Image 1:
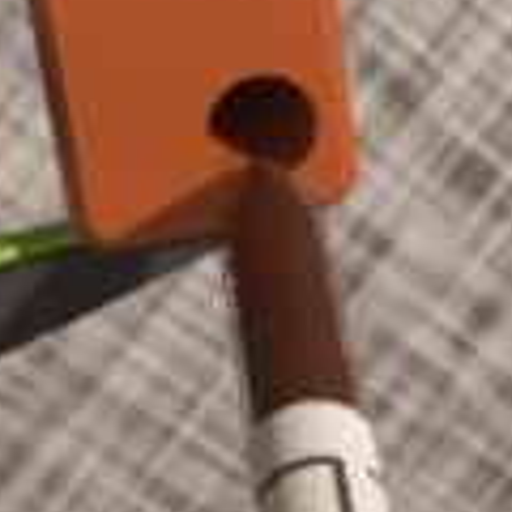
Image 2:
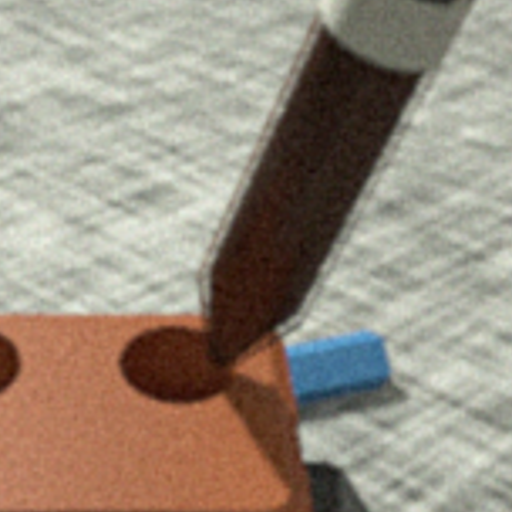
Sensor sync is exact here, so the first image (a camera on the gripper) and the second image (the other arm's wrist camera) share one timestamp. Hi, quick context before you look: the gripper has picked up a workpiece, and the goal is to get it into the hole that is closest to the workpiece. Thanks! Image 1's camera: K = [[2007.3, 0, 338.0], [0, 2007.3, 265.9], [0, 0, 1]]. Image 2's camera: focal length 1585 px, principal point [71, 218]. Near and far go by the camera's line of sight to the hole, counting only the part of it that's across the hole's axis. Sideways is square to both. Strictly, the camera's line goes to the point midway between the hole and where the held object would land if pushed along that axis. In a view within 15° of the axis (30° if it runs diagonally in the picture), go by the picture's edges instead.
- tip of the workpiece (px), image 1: [260, 167]
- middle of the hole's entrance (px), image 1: [262, 128]
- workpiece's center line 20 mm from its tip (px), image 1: [283, 296]
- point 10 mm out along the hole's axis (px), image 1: [279, 163]
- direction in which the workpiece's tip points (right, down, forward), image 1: [-0.14, -0.64, 0.75]
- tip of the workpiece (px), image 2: [218, 362]
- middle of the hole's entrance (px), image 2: [177, 363]
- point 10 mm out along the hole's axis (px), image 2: [182, 282]
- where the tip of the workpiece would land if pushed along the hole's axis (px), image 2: [217, 370]
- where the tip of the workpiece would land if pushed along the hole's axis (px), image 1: [259, 164]
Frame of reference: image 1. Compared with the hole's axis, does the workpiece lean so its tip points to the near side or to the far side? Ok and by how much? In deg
14 degrees to the near side
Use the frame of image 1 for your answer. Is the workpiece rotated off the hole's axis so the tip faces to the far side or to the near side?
near side
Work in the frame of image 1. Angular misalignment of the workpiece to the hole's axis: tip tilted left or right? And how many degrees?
8 degrees right
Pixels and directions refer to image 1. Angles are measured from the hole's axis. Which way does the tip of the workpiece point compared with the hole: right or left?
Right
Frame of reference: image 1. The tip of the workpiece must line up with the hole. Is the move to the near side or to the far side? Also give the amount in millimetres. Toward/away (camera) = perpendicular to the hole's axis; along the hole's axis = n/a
3.4 mm to the near side
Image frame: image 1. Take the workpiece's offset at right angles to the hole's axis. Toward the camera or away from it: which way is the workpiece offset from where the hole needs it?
Away
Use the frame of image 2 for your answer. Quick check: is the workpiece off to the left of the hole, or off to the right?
It's off to the right.
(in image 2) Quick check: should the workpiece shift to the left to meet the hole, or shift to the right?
It should shift to the left.
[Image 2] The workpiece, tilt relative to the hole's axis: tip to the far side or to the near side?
far side
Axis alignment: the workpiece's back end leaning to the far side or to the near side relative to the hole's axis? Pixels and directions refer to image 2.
near side
